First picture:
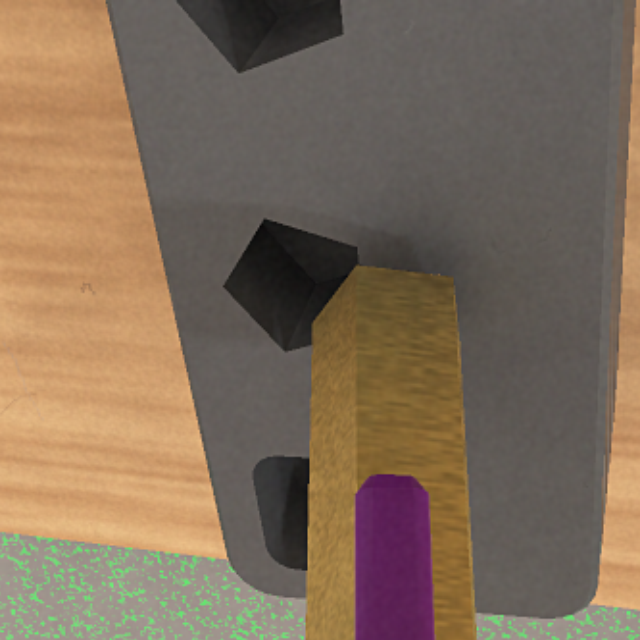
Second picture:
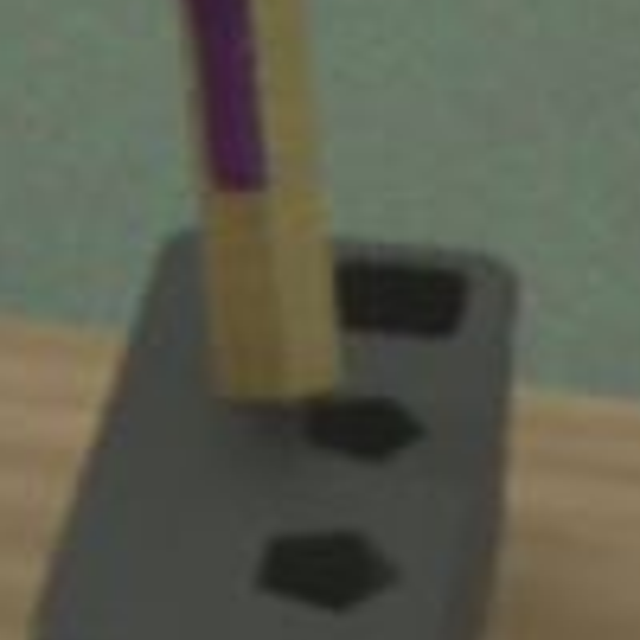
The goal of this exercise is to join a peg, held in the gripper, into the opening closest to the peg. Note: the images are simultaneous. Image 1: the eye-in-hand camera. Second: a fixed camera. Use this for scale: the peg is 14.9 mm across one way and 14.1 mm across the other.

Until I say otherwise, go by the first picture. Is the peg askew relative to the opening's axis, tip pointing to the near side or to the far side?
Near side
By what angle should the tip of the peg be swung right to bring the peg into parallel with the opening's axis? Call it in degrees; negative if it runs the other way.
17
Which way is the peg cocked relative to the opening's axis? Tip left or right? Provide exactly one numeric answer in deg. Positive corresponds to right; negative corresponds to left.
-17
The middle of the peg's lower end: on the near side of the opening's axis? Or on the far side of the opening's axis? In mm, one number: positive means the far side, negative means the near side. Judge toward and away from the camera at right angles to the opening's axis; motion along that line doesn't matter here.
-4.2
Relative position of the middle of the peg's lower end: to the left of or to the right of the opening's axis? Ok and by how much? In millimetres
Right, 9.3 mm
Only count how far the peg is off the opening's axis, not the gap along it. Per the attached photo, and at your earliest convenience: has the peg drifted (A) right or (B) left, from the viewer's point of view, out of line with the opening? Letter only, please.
A
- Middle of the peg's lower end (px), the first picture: (391, 310)
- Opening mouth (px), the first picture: (298, 288)
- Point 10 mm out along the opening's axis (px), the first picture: (273, 342)
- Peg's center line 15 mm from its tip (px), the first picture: (394, 436)
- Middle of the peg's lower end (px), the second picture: (277, 394)
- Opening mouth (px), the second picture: (362, 427)
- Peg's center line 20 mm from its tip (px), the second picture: (260, 227)
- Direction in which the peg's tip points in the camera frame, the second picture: [0.11, 0.97, 0.22]
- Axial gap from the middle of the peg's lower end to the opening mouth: 3.3 mm
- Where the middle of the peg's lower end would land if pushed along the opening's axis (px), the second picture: (276, 417)
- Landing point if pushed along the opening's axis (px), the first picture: (397, 292)
